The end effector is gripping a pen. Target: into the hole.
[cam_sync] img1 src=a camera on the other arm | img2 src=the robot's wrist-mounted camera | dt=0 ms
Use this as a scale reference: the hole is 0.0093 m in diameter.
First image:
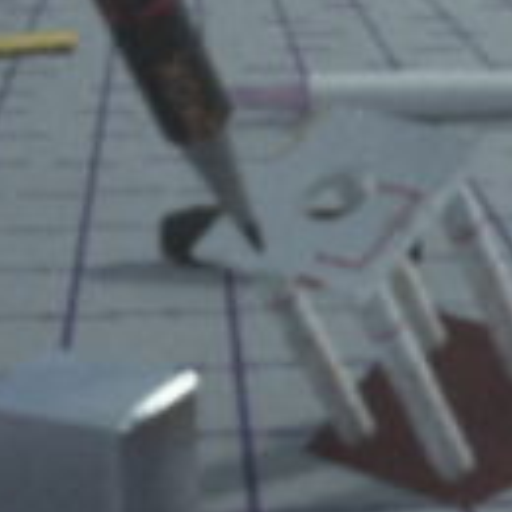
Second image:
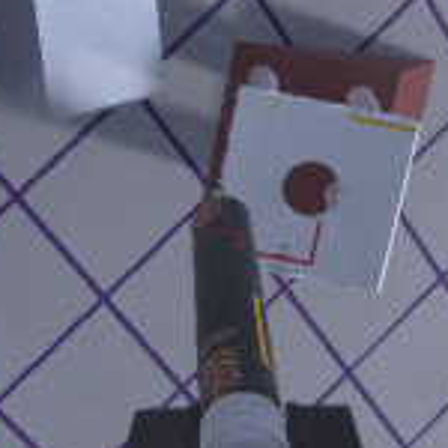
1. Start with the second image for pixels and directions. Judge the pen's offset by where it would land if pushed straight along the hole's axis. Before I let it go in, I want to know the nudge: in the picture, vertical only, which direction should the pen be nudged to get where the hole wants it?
Down

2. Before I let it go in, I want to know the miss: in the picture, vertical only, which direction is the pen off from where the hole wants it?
Up

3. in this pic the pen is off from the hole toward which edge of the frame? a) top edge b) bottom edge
a

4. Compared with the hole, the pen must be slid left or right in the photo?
Right

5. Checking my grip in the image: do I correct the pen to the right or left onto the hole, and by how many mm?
Right, 15.0 mm

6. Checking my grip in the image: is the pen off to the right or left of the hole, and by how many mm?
Left, 15.0 mm

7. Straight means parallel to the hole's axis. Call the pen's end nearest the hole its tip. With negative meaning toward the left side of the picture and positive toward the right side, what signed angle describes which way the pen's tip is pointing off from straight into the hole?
-2°

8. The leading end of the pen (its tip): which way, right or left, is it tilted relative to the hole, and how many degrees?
Left, 2°

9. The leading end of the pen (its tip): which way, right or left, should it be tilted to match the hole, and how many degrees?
Right, 2°
